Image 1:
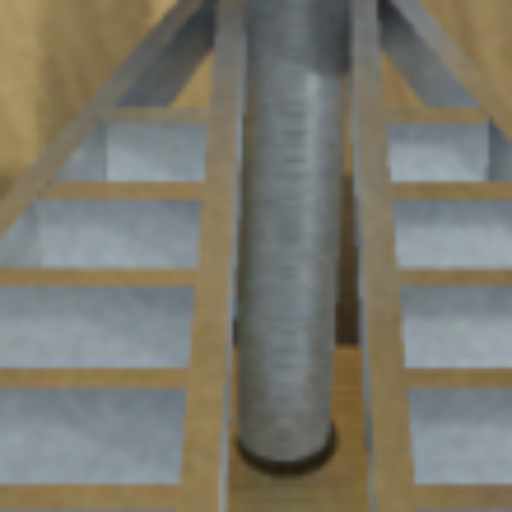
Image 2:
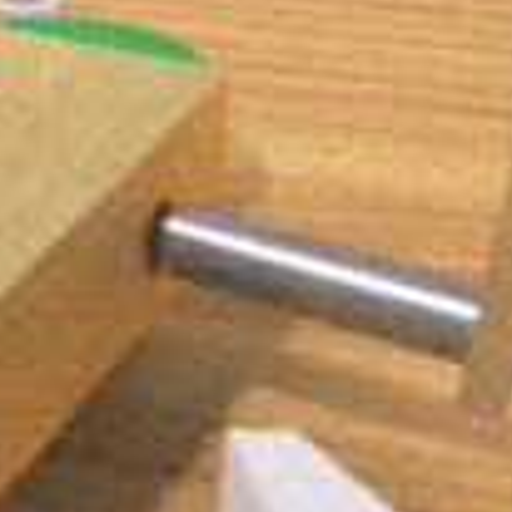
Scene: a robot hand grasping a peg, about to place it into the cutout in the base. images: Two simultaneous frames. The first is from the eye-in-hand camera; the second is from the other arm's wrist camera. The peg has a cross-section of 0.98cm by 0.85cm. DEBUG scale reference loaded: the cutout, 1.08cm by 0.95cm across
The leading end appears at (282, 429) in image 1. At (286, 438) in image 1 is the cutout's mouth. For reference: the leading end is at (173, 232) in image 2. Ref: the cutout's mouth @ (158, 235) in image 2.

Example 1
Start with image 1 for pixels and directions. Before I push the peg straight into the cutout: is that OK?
Not yet. Swing the peg's tail end 2.4 deg to the near side, pivoting on its leading end. Move the peg 0.6 mm to the far side. Then guide it straight in.
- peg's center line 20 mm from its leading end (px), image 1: (289, 255)
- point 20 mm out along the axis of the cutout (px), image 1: (286, 272)
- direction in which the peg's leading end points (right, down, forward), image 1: [-0.03, 0.85, 0.52]
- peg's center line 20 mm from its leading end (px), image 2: (328, 278)
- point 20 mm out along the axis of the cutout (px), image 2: (314, 272)
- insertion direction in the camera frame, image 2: [-0.87, -0.22, 0.44]
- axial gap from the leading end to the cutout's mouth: 1.8 mm
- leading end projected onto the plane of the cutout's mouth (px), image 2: (159, 229)
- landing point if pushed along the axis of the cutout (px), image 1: (282, 444)
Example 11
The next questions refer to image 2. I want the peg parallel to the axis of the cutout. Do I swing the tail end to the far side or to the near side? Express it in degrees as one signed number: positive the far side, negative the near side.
+0.2
